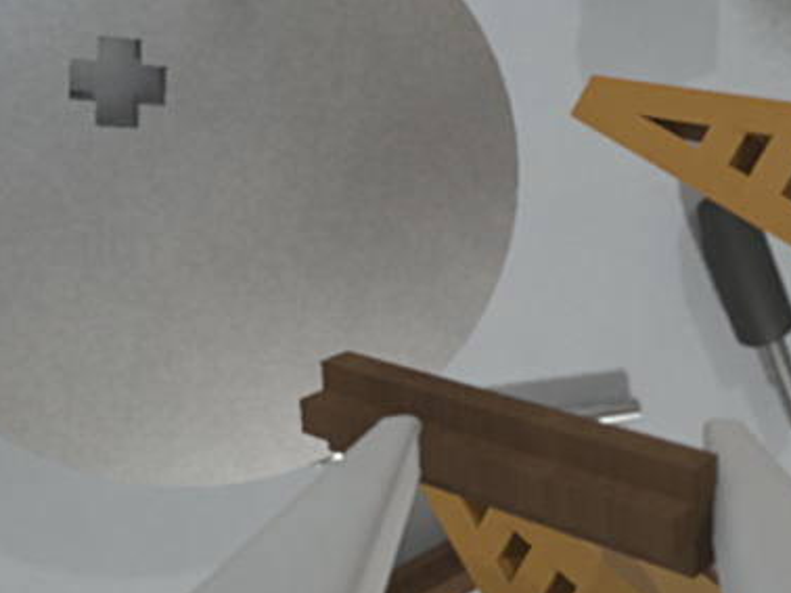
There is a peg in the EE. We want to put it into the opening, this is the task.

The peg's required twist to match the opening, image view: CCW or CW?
CW
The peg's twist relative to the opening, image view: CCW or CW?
CCW
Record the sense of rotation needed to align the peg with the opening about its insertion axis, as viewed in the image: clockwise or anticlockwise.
clockwise
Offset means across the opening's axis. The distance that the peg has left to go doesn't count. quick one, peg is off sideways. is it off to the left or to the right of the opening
to the right
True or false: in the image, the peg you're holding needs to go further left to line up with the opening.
True
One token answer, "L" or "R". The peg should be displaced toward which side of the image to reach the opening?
L
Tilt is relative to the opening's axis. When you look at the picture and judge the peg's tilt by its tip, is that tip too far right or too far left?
The tip is too far left.
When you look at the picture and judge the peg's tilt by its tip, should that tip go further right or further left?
The tip should go further right.
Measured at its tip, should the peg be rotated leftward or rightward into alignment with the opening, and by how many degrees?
Rightward, 28.9°
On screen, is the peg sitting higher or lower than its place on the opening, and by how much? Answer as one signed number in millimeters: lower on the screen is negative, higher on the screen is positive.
-20.9 mm
